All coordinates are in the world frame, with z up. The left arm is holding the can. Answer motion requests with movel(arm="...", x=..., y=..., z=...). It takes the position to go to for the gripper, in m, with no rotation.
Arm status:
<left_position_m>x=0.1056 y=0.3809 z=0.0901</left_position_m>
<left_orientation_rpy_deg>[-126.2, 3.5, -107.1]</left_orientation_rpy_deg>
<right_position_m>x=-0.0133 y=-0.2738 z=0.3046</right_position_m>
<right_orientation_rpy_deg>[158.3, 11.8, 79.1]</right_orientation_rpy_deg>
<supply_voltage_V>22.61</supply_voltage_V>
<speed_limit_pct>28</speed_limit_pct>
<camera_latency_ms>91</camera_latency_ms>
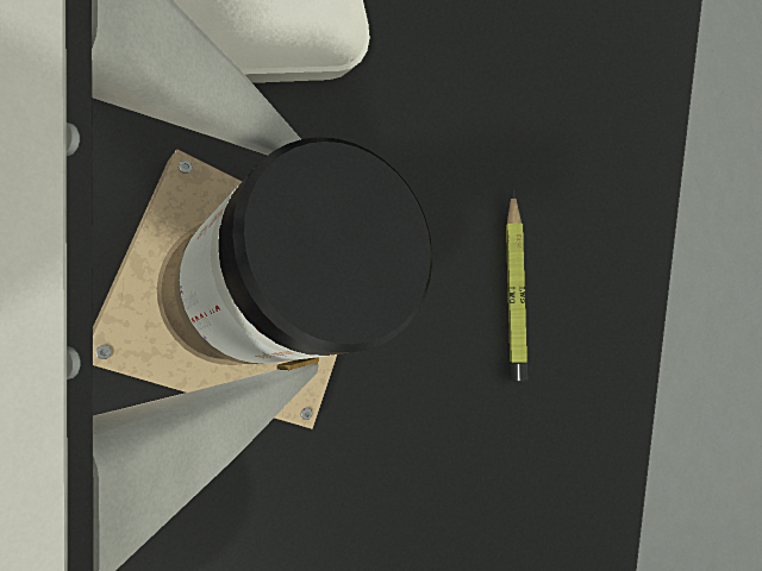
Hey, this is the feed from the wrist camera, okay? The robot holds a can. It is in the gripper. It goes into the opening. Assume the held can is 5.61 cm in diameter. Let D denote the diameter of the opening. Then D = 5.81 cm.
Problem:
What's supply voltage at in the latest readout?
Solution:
22.61 V
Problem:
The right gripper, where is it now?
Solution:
x=-0.0133 y=-0.2738 z=0.3046
